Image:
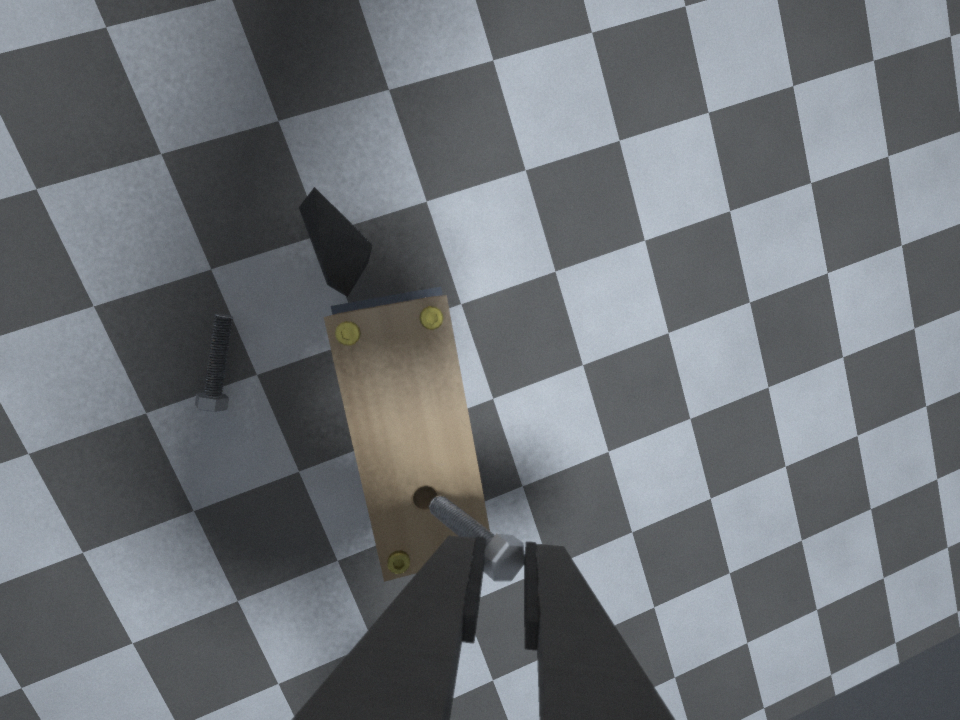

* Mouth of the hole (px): (425, 498)
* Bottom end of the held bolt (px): (437, 504)
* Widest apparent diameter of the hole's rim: 25 px
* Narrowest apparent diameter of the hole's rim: 23 px
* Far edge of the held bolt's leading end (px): (439, 513)
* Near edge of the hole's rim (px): (423, 487)
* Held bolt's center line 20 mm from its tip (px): (477, 536)
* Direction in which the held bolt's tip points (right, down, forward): [-0.57, -0.15, 0.81]
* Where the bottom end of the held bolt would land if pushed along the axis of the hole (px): (436, 499)
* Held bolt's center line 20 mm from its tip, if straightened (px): (445, 539)
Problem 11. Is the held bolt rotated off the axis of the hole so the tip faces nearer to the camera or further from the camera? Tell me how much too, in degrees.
7° nearer
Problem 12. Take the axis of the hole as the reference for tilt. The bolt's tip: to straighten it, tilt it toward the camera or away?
Away, by 7°.
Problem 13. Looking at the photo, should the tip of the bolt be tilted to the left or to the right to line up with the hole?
To the right.
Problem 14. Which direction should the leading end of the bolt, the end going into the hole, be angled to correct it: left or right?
right
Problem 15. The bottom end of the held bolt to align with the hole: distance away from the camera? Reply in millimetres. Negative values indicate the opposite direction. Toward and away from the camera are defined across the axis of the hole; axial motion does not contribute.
-0.9
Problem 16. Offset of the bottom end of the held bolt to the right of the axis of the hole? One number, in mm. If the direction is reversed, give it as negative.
3.3
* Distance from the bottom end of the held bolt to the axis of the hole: 3.4 mm
